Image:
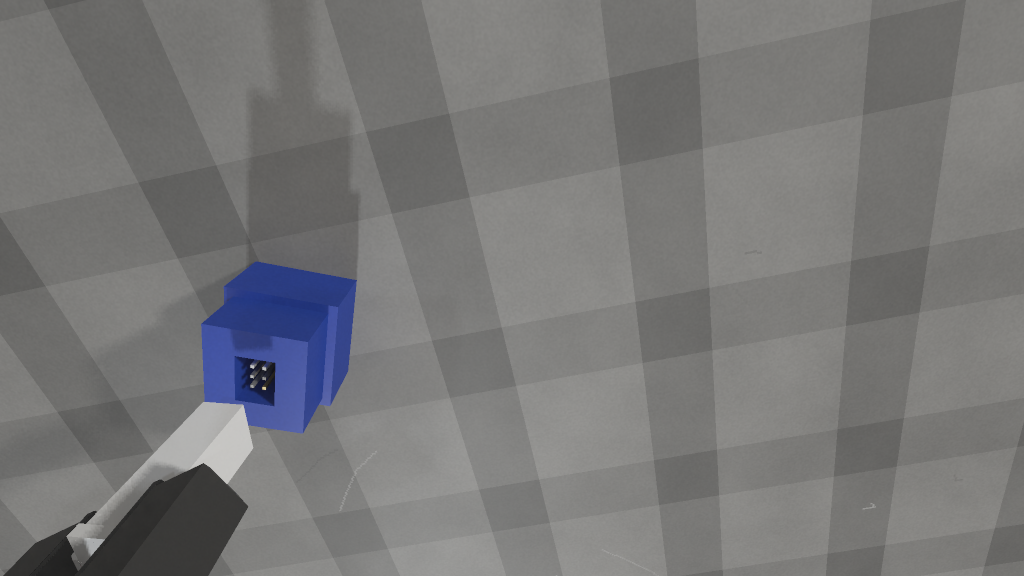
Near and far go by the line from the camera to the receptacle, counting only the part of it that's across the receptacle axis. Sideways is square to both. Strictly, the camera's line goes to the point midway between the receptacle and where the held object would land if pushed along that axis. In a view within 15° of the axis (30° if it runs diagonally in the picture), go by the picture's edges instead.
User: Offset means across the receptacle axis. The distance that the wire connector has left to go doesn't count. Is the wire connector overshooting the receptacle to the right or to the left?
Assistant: right

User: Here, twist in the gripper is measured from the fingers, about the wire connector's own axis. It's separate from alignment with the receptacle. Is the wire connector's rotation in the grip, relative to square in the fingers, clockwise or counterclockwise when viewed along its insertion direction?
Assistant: Clockwise

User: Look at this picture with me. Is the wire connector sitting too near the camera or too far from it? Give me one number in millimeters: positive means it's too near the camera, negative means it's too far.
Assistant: -2.2 mm

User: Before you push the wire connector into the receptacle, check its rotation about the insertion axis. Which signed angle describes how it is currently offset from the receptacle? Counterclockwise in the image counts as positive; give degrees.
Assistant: +9°

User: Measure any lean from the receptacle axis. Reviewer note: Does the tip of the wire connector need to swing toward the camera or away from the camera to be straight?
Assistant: The tip needs to swing 4° away from the camera.

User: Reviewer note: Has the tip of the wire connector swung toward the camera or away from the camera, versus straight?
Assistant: The tip has swung 4° toward the camera.

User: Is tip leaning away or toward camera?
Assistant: toward

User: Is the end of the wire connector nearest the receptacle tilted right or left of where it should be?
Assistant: right

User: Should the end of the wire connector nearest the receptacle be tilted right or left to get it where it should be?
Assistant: left

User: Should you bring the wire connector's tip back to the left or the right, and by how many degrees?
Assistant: The left, 2°
